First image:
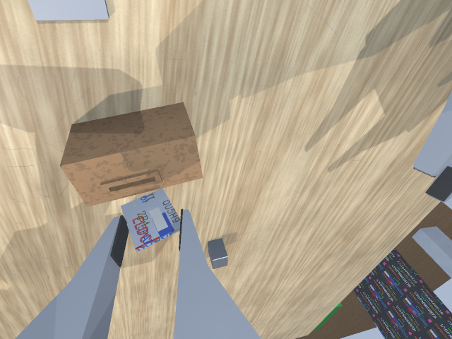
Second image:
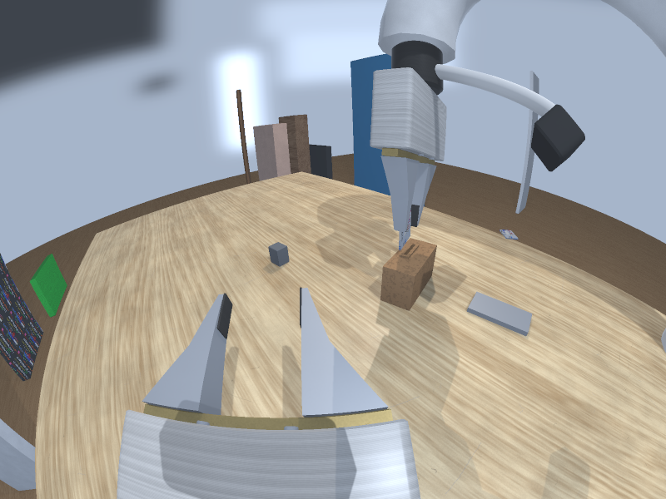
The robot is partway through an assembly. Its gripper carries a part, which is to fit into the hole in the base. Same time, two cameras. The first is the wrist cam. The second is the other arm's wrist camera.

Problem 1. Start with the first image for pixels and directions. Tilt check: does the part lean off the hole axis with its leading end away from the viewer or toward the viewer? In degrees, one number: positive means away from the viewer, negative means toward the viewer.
6
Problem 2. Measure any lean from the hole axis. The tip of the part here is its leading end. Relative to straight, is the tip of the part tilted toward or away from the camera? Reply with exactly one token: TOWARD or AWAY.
AWAY
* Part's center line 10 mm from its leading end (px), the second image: (404, 235)
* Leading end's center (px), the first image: (142, 197)
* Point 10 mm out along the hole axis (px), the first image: (133, 196)
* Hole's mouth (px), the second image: (409, 249)
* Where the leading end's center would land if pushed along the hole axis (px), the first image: (141, 188)
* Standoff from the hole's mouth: 7.5 mm
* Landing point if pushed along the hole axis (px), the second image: (404, 249)
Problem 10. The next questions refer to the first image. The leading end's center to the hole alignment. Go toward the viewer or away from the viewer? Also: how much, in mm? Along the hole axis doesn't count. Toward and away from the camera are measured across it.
Toward, 3.7 mm
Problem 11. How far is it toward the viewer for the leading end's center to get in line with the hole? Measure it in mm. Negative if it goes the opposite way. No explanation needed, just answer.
3.7
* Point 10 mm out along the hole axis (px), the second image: (410, 240)
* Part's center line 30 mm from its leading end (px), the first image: (159, 235)
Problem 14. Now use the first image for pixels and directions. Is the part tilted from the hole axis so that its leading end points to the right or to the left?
Left
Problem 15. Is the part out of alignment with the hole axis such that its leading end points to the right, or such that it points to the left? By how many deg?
Left, 13°
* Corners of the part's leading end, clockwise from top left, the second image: (408, 235), (410, 236), (400, 250), (398, 250)
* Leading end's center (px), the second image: (404, 243)
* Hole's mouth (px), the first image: (132, 184)
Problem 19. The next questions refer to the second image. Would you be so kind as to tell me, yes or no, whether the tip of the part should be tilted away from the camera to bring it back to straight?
No
